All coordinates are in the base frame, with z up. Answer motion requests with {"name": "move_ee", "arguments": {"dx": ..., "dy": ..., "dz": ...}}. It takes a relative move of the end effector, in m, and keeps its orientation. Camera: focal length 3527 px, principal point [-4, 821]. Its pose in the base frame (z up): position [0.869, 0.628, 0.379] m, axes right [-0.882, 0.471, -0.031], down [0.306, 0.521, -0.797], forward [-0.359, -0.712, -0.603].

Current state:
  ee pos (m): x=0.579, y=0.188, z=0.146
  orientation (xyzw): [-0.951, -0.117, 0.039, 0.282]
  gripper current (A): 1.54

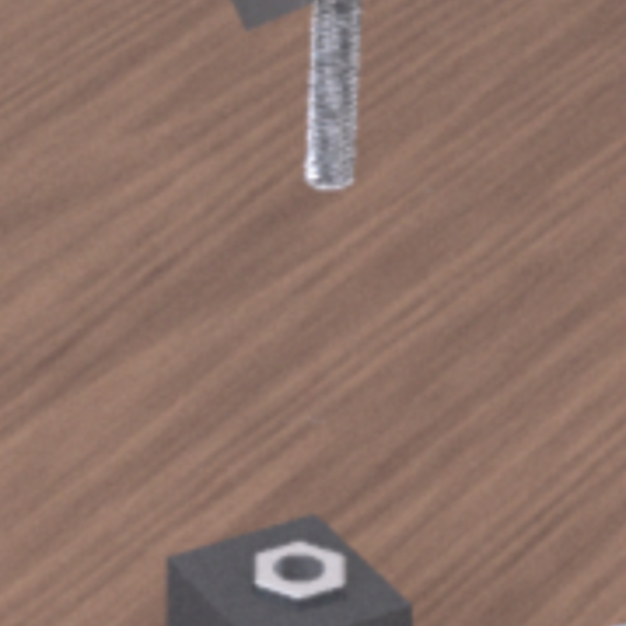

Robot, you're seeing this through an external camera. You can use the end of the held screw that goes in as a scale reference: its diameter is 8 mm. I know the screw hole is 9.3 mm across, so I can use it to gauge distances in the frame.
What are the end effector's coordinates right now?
x=0.579, y=0.188, z=0.146
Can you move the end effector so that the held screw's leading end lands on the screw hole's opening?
{"name": "move_ee", "arguments": {"dx": 0.004, "dy": 0.000, "dz": -0.074}}
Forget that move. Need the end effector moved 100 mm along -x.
{"name": "move_ee", "arguments": {"dx": -0.100, "dy": 0.000, "dz": 0.000}}
